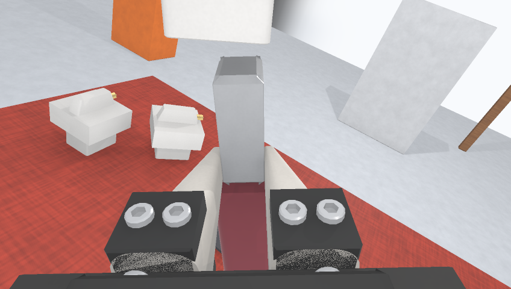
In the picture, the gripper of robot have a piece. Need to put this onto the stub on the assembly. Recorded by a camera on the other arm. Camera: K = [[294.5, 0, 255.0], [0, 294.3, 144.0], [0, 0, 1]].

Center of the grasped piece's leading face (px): [222, 27]
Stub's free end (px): [239, 65]
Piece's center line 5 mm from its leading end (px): [222, 8]
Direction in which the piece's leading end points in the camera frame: [-0.07, 0.84, 0.54]
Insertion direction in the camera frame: [0.02, 0.83, 0.56]
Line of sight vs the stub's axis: 71 degrees
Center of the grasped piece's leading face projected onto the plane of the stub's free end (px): [225, 64]
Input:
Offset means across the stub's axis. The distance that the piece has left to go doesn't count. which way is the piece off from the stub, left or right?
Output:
left
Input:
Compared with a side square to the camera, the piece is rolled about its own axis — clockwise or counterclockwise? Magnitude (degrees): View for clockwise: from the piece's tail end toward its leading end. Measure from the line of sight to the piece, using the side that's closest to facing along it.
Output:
Clockwise, 5 degrees
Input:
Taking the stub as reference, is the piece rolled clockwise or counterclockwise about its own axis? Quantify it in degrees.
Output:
0 degrees
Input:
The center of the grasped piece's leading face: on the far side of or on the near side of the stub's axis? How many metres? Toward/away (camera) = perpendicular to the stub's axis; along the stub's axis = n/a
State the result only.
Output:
Far side, 0.001 m
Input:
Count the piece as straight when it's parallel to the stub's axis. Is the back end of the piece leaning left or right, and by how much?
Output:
Right, 5°
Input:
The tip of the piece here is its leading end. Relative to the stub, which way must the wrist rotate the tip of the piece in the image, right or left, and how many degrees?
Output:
Right, 5 degrees
